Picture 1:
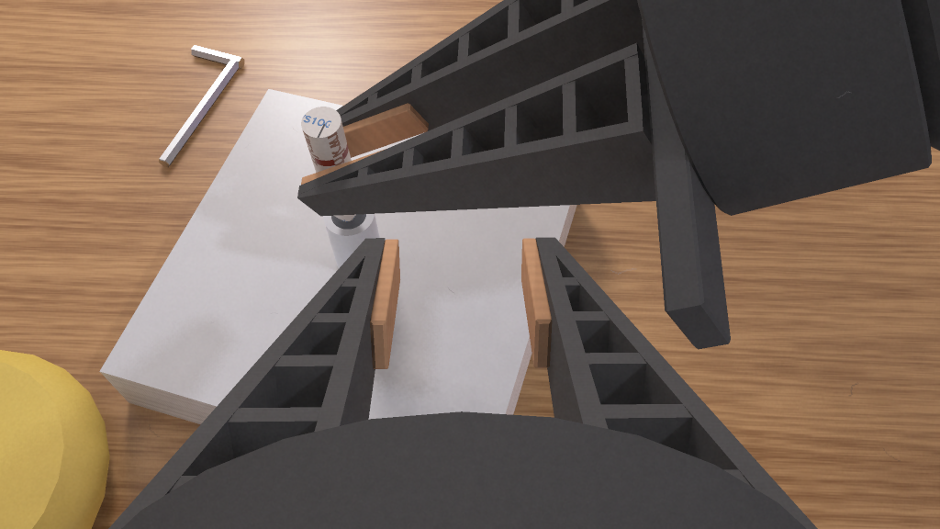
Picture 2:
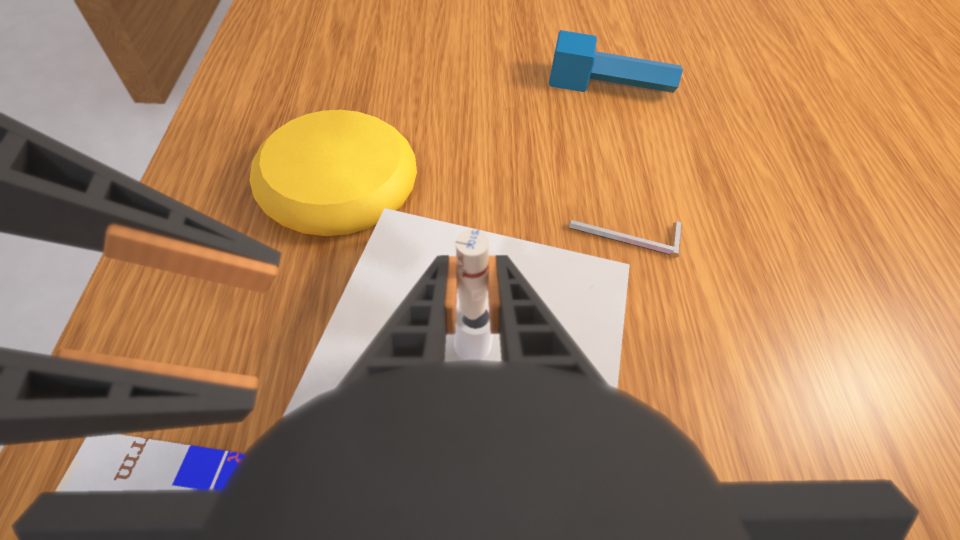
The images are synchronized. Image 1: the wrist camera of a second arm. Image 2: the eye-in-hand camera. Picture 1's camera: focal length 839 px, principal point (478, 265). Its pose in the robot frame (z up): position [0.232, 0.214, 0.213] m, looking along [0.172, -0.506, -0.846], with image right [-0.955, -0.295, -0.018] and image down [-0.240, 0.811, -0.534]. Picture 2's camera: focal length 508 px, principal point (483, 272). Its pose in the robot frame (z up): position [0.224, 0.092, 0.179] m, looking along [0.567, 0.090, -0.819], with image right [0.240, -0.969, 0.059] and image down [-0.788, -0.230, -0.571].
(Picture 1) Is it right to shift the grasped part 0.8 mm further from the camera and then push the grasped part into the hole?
Not yet. Tilt the grasped part's top 2° further from the camera, pivoting on its leading end. Then make that move, and push it straight in.
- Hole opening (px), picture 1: (348, 214)
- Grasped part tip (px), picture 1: (347, 214)
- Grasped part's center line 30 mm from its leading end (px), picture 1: (326, 139)
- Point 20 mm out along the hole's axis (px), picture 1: (336, 164)
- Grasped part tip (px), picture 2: (472, 313)
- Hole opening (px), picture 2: (475, 316)
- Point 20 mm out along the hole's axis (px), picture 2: (478, 281)
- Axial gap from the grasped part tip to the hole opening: 1.4 mm
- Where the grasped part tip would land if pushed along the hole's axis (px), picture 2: (472, 316)
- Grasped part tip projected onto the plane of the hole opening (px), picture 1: (348, 217)
